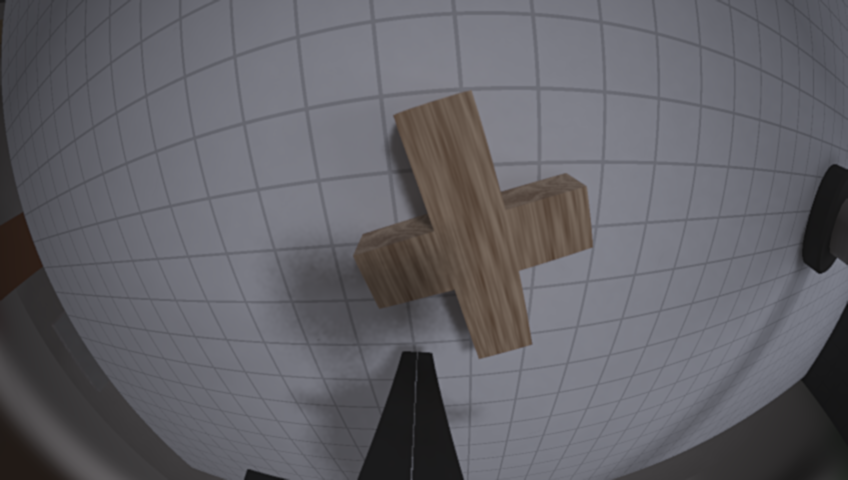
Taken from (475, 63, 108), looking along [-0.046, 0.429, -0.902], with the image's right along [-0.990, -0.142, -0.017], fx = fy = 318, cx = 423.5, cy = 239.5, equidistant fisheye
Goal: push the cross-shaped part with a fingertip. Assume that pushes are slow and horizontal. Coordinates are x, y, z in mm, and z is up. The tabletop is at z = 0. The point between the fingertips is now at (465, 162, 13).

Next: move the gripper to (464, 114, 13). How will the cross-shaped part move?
It slides, and turns clockwise by about 15° (seen from above).
